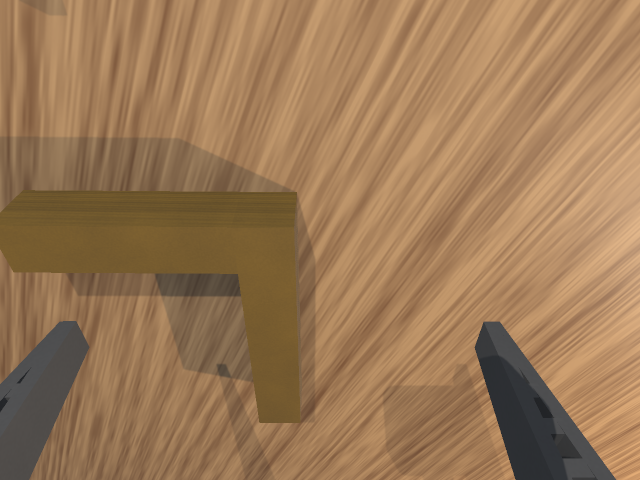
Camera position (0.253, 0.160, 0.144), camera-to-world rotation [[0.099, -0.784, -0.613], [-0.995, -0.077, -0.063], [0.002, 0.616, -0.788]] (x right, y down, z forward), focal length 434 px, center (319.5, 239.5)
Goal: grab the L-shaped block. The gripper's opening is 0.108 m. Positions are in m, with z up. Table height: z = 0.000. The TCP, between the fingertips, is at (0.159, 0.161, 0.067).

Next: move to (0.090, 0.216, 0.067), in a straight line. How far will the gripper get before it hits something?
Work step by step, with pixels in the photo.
Path of the gripper's tip: (281, 334) to (123, 448)
Height above the table: 0.067 m to 0.067 m
Nothing is in the way.
Answer: All the way
